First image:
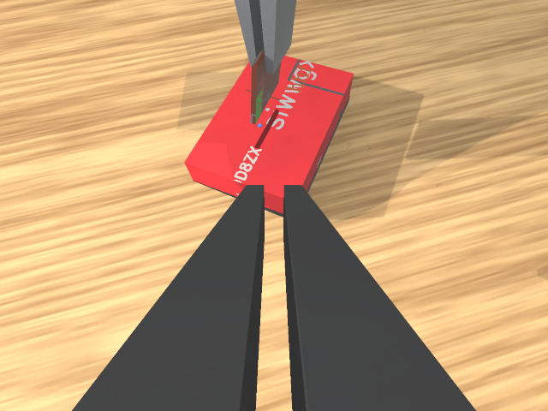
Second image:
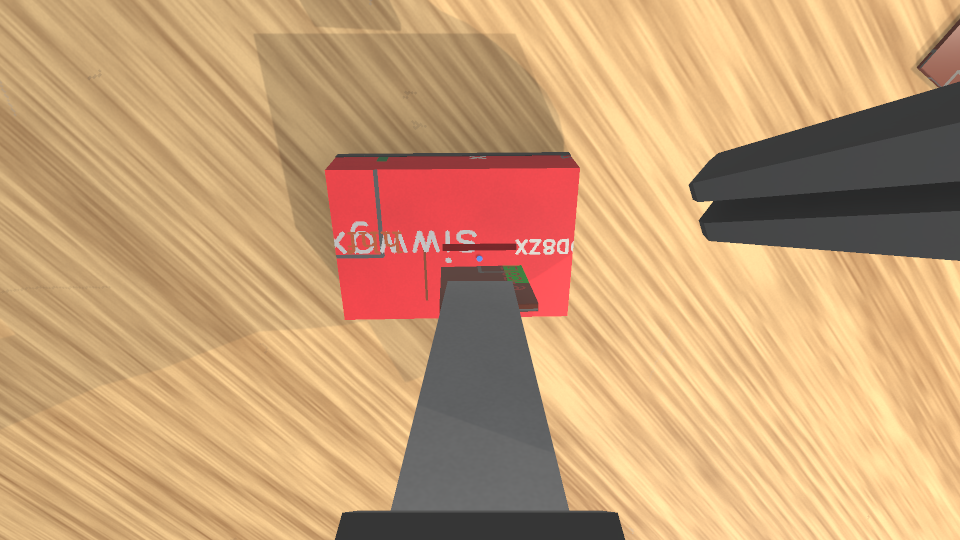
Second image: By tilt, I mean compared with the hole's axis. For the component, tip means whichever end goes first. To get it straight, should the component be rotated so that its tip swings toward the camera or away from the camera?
Toward the camera
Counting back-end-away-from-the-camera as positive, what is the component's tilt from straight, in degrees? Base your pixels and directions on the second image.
-9 degrees
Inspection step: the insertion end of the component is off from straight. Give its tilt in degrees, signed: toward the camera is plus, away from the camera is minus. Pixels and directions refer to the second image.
-9°
